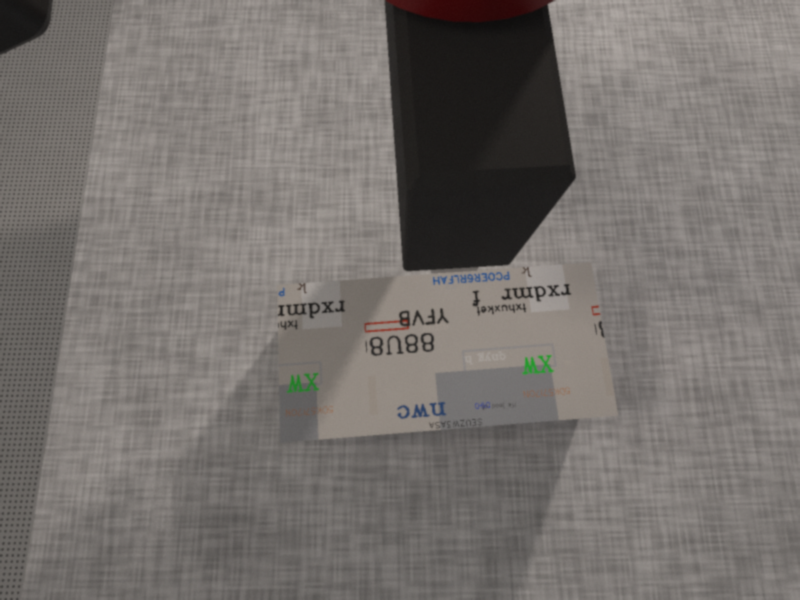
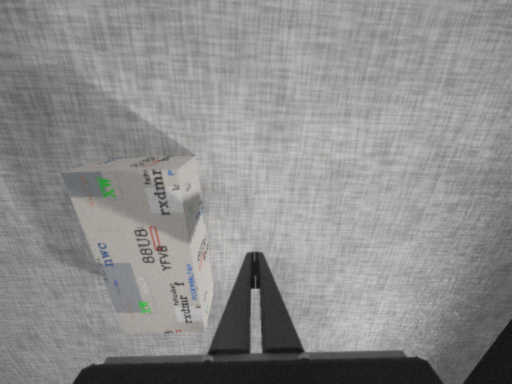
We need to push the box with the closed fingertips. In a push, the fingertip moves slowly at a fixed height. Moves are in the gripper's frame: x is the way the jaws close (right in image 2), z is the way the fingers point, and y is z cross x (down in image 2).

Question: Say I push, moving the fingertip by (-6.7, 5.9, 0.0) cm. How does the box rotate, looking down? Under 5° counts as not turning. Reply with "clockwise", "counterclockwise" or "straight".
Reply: clockwise

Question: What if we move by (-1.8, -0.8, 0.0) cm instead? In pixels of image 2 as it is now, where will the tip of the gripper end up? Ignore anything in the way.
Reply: (229, 246)

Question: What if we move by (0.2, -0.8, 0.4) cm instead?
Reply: (258, 242)

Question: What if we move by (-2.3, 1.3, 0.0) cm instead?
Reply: (223, 270)

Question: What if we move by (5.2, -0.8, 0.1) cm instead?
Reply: (329, 243)
